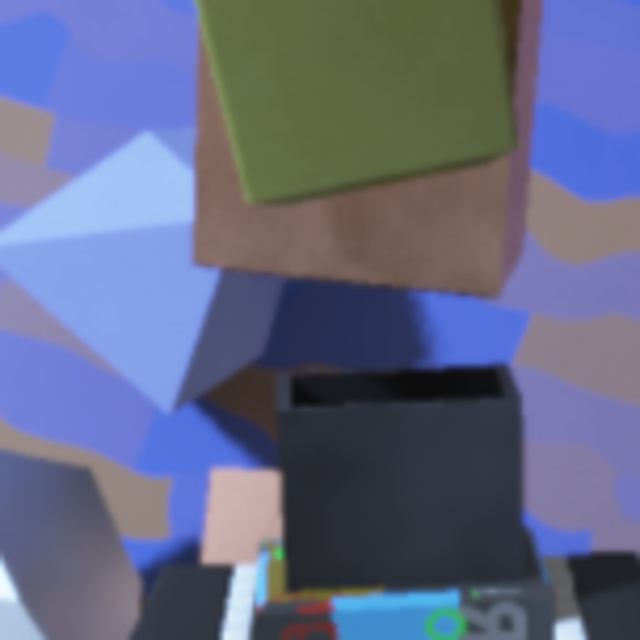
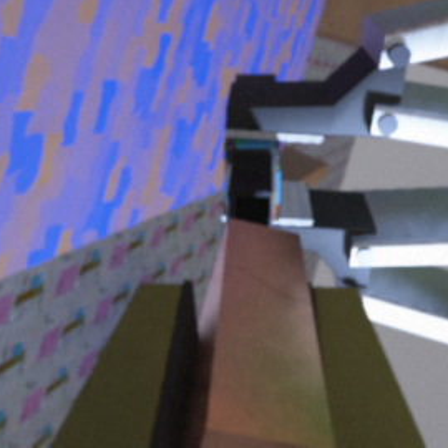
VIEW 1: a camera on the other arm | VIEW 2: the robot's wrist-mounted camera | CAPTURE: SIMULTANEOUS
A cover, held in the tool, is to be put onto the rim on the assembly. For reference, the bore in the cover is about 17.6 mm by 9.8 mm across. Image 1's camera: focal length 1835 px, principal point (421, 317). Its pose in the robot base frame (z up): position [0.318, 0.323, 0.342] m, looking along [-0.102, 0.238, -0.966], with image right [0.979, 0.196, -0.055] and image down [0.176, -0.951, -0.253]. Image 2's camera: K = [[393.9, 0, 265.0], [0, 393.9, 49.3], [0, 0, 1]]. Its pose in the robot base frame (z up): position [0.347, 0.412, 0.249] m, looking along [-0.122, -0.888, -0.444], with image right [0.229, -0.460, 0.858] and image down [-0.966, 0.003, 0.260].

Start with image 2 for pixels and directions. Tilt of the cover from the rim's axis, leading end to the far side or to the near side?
Far side

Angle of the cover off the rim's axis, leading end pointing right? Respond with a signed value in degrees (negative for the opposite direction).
-1.0

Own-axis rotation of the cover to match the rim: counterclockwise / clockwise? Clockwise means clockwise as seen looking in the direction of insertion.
Counterclockwise

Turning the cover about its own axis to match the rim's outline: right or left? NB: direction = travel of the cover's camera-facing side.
Left

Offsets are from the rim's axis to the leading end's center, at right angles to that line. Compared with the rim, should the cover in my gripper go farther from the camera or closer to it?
It should go closer to the camera.

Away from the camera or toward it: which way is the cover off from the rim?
away

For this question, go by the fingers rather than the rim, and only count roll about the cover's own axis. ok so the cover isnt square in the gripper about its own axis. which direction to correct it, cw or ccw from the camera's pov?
ccw

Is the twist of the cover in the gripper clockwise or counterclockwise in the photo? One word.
clockwise
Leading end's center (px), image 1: (363, 261)
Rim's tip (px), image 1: (396, 386)
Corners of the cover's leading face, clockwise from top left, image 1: (191, 267), (242, 226), (523, 255), (499, 301)
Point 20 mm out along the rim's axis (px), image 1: (387, 86)
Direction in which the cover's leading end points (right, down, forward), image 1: [-0.06, 0.96, 0.28]
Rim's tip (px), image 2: (250, 228)
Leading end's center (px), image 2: (248, 274)
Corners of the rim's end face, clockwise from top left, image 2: (227, 191), (273, 192), (271, 262), (228, 262)
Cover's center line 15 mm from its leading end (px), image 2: (247, 363)
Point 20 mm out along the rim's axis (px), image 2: (245, 332)
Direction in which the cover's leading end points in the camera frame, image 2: [-0.03, -0.21, 0.98]
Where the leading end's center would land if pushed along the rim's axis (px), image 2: (250, 236)
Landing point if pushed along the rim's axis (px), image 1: (367, 387)

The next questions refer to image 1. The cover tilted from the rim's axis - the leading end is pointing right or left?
Left

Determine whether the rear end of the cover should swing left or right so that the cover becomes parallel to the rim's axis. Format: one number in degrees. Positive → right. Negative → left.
-4.9
